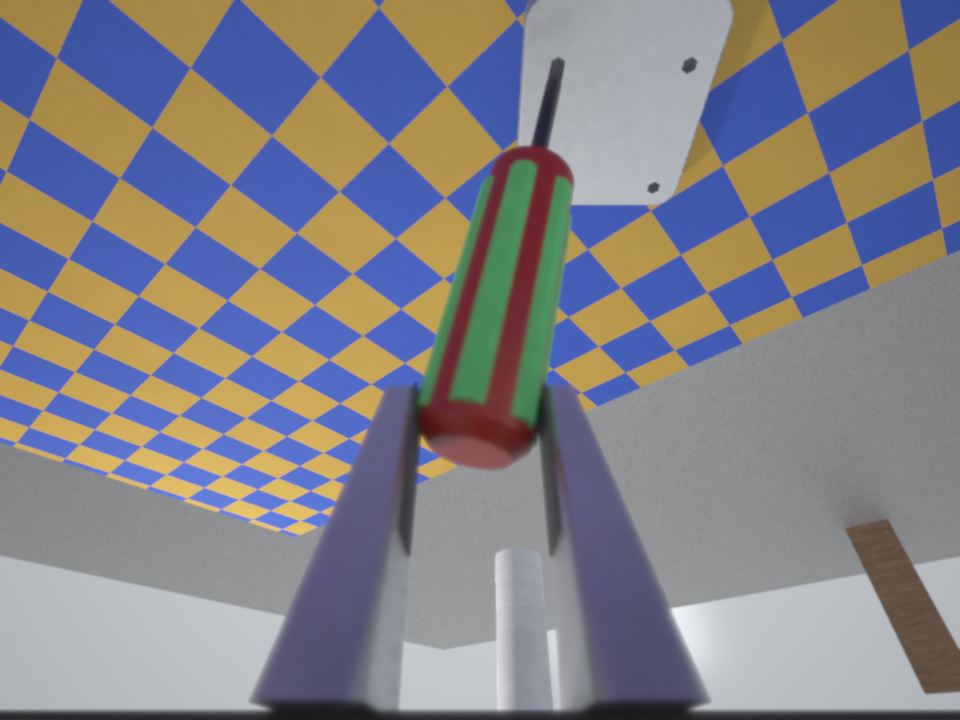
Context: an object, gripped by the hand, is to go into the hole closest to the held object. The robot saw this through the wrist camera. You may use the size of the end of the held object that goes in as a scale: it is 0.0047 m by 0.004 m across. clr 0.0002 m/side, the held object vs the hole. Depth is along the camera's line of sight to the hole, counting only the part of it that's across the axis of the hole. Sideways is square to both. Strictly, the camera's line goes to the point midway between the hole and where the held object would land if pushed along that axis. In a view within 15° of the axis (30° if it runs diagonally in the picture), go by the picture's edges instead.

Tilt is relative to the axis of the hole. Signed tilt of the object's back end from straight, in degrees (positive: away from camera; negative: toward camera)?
+4°

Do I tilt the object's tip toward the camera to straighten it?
No.

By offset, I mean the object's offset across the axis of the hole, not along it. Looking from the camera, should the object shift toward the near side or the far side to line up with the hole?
Far side

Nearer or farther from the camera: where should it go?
farther

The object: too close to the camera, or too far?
Too close

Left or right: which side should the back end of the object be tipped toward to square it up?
Right

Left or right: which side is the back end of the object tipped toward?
Left
